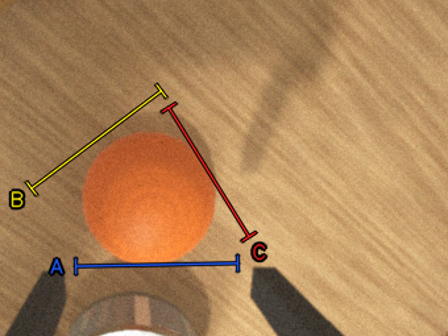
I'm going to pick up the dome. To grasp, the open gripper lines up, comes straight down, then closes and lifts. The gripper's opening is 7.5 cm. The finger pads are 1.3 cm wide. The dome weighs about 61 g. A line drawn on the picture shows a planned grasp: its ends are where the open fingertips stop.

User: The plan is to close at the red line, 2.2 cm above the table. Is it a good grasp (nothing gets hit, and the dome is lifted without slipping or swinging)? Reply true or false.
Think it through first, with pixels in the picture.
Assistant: Open fingertips: (168, 107) and (248, 236)
Way in: clear.
The fingers overlap it by 0.4 cm from their tips.
They only catch its edge, so the first finger pushes it aside.
Answer: false
